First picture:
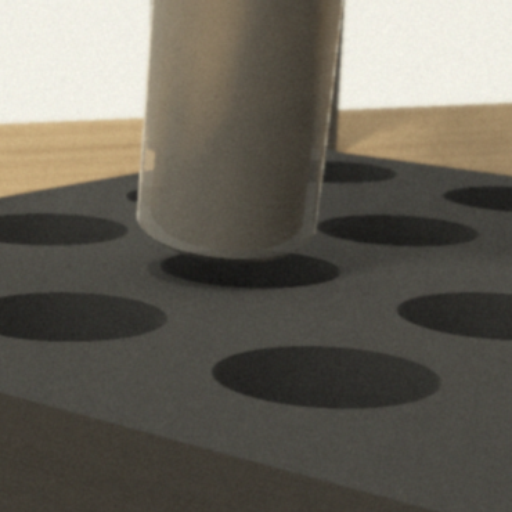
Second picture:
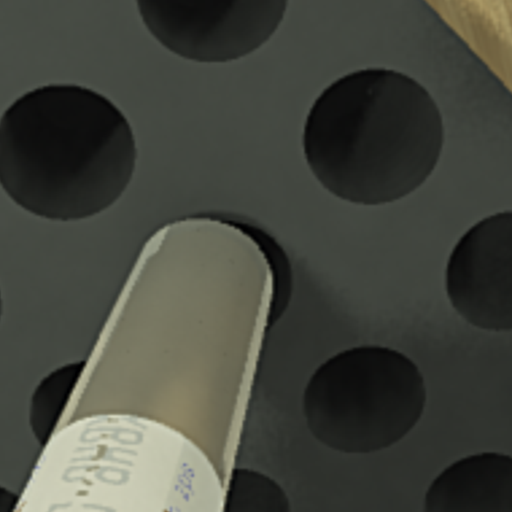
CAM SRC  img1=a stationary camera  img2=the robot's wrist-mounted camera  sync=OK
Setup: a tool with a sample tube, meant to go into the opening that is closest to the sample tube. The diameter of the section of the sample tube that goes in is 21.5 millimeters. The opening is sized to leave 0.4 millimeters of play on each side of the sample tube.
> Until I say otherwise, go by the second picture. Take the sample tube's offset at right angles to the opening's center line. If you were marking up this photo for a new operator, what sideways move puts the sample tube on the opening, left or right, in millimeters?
Right, 3 mm
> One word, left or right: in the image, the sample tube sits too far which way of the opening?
left
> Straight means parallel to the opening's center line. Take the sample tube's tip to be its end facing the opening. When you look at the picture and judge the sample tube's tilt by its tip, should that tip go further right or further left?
The tip should go further left.
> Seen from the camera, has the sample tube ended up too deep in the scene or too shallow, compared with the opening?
Too shallow
